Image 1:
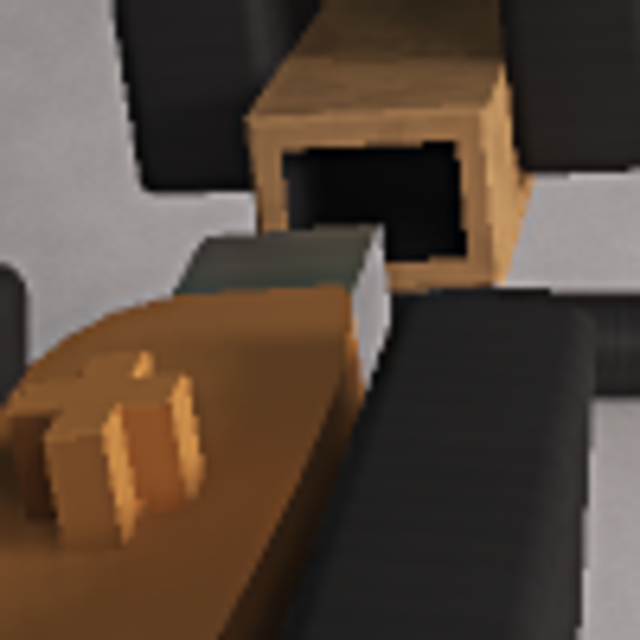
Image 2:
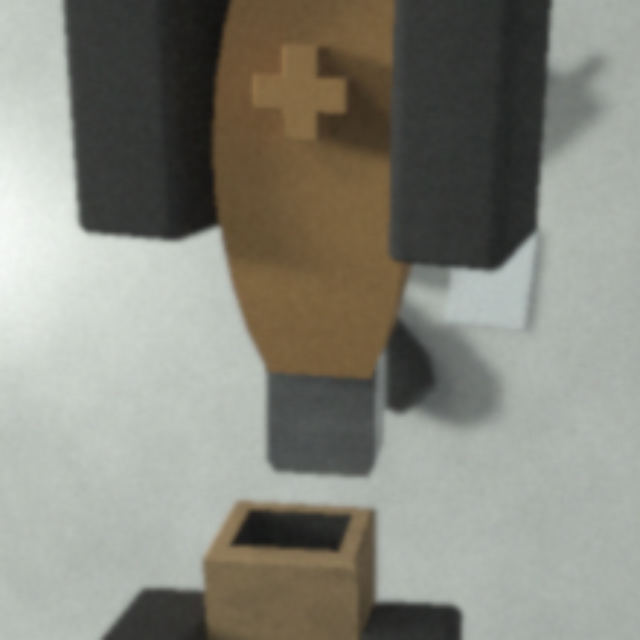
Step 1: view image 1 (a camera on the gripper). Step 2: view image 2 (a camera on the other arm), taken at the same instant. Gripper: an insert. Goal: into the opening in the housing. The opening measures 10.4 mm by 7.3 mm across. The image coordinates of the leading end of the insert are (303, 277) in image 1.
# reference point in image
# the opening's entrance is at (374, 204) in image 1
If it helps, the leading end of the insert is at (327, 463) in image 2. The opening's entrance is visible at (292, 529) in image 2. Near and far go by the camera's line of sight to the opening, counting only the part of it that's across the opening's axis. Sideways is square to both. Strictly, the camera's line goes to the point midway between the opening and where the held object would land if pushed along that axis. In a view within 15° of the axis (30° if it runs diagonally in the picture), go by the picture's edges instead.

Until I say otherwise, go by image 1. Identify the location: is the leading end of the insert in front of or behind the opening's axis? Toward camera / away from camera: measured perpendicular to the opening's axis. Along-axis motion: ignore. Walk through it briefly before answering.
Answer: Image 1: tip at (303, 277), opening at (374, 204)
Image 2: tip at (327, 463), opening at (292, 529)
Let g be the gap along the axis, d the offset away from image 1's camera, and s the offset to the right in image 1
s ≈ -1.8 mm
In image 1 it looks 5.3 mm out along the axis: 0.37 g + 0.93 d + 0.02 s = 5.3
In image 2 it looks 6.0 mm out along the axis: 0.87 g + 0.36 d + 0.35 s = 6.0
Solving: g = 6.3 mm, d = 3.2 mm
So: behind

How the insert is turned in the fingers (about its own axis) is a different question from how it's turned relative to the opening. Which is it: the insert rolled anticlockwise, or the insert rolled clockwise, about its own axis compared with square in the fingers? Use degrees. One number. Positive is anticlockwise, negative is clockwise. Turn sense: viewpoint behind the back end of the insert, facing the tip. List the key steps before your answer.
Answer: Across its tip, its midline runs from (228, 282) to (379, 272)
Square in the fingers, that would run from (227, 272) to (379, 283)
So it's rolled about 9° anticlockwise
So: 9

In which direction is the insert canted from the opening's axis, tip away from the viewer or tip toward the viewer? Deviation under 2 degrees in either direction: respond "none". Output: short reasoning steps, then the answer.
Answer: Tip at (303, 277)
30 mm back along its center line: (169, 584)
If it were straight, that would be at (173, 532)
The difference has a component of 50.5 px away from the viewer
At about 20.78 px/mm, that's 50.5 / 20.78 = 2.4 mm
Its back end leans asin(2.4 / 30) = 5° that way, so its tip points toward the viewer
So: toward

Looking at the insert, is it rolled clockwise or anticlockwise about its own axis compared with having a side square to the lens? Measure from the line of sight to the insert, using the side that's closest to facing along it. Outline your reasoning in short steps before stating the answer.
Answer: Across its tip, its midline runs from (228, 282) to (379, 272)
Square to the camera, that would run from (232, 248) to (374, 307)
So it's rolled about 29° anticlockwise
So: anticlockwise

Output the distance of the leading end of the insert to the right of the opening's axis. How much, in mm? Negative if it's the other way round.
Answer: -1.8

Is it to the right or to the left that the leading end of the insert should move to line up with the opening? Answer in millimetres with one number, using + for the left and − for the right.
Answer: -1.8
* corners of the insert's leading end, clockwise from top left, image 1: (220, 235), (372, 224), (386, 320), (235, 330)
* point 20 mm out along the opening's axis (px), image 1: (310, 340)
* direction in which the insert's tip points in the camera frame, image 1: [0.04, -0.29, 0.96]
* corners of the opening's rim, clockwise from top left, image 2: (249, 508), (353, 514), (339, 552), (228, 546)
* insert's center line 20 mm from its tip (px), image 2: (328, 255)
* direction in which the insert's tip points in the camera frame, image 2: [-0.06, 0.94, 0.32]
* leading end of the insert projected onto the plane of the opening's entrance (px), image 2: (329, 522)
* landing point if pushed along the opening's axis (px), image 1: (324, 237)
